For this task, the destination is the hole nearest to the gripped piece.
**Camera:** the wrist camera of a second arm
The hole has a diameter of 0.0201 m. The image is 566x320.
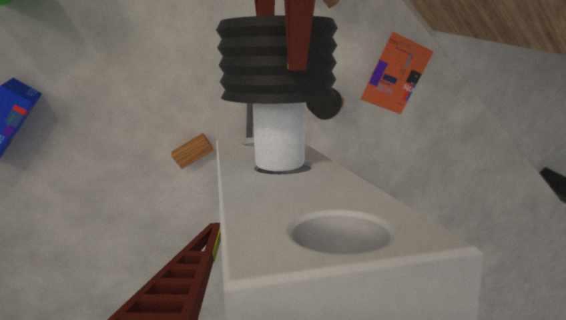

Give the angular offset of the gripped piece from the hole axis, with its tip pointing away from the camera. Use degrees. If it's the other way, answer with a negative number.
5.2
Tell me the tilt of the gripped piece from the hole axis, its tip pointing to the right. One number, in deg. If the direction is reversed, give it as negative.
-1.2
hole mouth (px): (284, 166)
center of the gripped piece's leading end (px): (279, 163)
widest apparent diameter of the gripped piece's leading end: 47 px
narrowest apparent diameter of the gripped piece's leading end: 14 px
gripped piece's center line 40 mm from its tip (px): (277, 47)
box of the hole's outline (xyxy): [256, 160, 311, 173]
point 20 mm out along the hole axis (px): (281, 112)
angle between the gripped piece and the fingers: 0.0 degrees
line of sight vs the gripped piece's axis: 72.1 degrees
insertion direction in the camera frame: [0.04, 0.97, 0.22]
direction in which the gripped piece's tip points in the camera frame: [0.02, 0.95, 0.31]
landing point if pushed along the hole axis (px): (280, 167)
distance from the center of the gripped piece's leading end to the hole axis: 1.8 mm
